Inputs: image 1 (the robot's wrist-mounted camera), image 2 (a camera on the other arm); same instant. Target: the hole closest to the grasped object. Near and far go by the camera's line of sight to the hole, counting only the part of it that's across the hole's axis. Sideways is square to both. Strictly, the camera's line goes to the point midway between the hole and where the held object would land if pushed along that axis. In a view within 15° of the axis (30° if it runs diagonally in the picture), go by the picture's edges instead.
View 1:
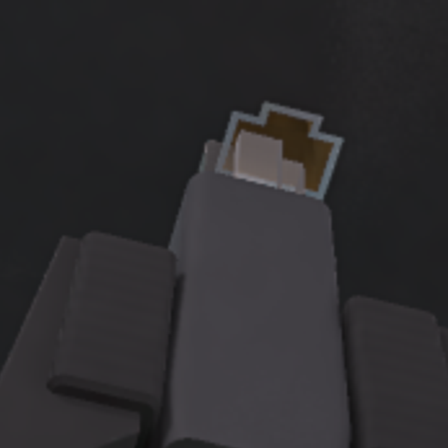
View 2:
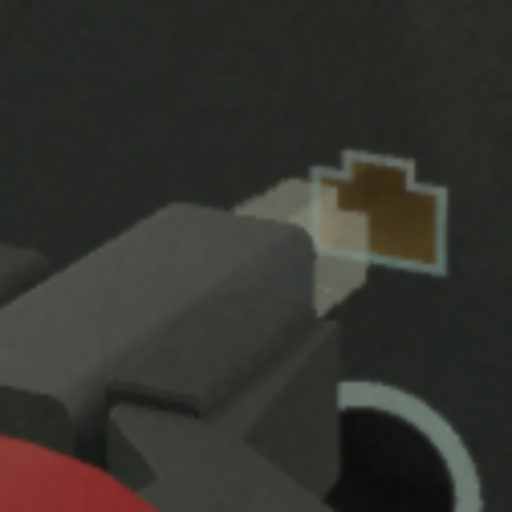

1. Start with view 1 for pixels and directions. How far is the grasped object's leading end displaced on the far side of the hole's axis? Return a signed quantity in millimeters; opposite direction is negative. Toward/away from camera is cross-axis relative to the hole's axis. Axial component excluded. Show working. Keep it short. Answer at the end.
View 1: tip at (248, 174), hole at (278, 156)
View 2: tip at (312, 236), hole at (378, 220)
Let g be the gap along the axis, d the offset away from view 1's camera, and s the offset to the right in view 1
s ≈ -3.6 mm
In view 1 it looks 2.1 mm out along the axis: 0.49 g + 0.87 d + 0.02 s = 2.1
In view 2 it looks -2.9 mm across the axis (down is positive): 0.86 d + 0.5 s = -2.9
Solving: g = 6.7 mm, d = -1.3 mm
Answer: -1.3
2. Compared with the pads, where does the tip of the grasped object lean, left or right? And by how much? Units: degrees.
1° right
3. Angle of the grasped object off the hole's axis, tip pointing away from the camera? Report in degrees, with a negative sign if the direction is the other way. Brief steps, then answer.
Tip at (248, 174)
30 mm back along its center line: (242, 323)
If it were straight, that would be at (245, 335)
The difference has a component of 11.8 px towards the camera
At about 8.75 px/mm, that's 11.8 / 8.75 = 1.3 mm
Its back end leans asin(1.3 / 30) = 2° that way, so its tip points away from the camera
Answer: 2
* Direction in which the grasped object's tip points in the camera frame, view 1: [0.01, -0.31, 0.95]
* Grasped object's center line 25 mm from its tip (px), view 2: (186, 325)
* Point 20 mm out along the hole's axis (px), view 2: (289, 297)
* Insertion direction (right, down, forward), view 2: [0.35, -0.34, 0.87]
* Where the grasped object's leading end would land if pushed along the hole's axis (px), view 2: (341, 212)
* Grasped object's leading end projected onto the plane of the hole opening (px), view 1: (248, 147)
